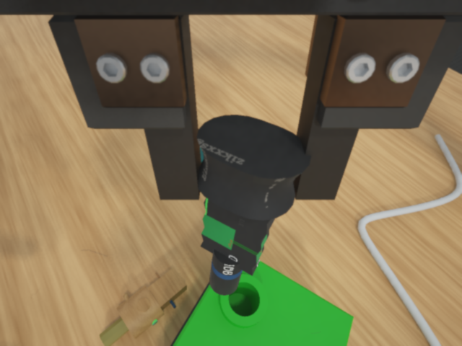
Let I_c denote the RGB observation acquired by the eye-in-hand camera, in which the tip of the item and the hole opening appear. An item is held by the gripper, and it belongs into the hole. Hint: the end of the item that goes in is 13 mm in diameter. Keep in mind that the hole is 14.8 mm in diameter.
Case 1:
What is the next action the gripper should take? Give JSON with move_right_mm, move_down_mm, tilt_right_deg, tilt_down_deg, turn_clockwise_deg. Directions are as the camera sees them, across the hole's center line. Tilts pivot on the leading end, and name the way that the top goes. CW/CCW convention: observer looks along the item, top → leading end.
{"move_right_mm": 10.7, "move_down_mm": 4.5, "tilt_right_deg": -1, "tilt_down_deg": 11, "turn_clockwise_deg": 0}
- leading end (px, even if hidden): (223, 281)
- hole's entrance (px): (244, 298)
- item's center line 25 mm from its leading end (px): (230, 249)
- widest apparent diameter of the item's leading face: 28 px
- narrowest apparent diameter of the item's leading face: 27 px
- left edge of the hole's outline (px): (228, 298)
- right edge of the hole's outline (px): (259, 299)
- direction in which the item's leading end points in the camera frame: [-0.12, 0.75, 0.65]
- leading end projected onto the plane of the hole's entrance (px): (221, 287)
